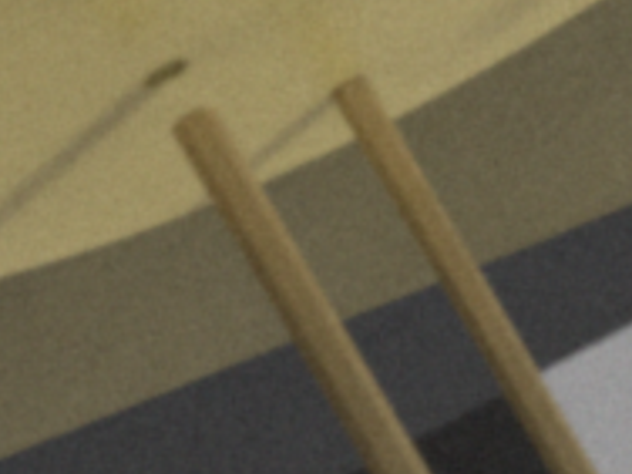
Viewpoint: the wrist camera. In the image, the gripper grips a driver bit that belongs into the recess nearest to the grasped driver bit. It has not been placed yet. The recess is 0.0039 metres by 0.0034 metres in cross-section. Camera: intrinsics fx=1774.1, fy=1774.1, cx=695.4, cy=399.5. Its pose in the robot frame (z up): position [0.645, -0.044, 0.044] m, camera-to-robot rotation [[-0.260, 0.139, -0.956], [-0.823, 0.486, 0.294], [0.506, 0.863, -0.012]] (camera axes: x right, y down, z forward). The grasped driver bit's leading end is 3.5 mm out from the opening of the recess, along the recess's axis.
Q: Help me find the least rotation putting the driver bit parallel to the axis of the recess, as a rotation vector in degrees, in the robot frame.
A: [0, 0, 0]

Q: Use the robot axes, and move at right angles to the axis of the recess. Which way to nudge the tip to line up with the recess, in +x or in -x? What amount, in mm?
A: -x, 0.1 mm

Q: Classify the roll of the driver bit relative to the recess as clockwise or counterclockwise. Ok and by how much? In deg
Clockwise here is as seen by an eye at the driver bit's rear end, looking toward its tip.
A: Hard to tell from this view: somewhere between 10 deg clockwise and 21 deg counterclockwise. I'd look again from closer, or from another side.

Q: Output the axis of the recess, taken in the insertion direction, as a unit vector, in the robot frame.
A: [0.00, 0.00, -1.00]

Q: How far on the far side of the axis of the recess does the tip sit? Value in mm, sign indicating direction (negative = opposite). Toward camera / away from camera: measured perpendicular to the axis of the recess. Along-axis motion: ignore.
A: -0.2

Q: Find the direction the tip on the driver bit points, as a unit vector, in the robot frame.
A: [0.00, 0.00, -1.00]
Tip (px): [192, 117]
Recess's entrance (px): [165, 73]
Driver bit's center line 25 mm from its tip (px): [377, 434]
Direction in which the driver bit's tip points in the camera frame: [-0.51, -0.86, 0.01]
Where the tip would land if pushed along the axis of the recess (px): [165, 72]
